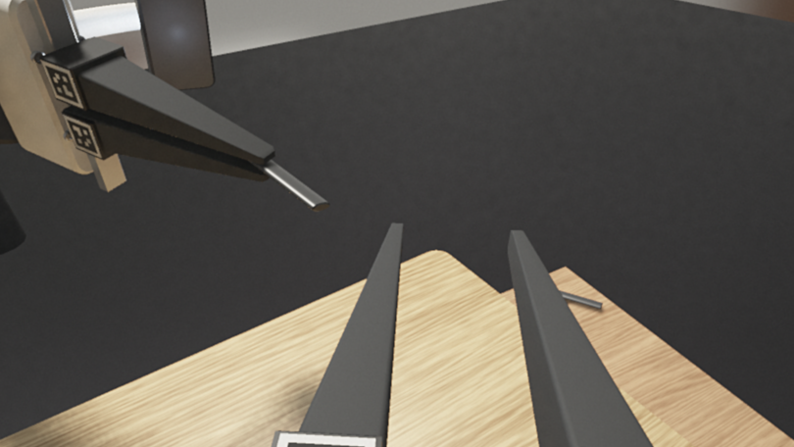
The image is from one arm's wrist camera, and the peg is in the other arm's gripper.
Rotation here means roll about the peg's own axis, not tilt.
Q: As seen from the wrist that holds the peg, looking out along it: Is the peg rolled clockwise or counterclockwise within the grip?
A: Counterclockwise
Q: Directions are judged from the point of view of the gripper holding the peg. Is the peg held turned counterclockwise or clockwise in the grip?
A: Counterclockwise
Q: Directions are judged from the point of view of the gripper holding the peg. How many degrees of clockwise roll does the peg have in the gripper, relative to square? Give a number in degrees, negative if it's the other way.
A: -20
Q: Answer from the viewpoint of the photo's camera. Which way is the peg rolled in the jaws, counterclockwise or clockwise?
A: Clockwise
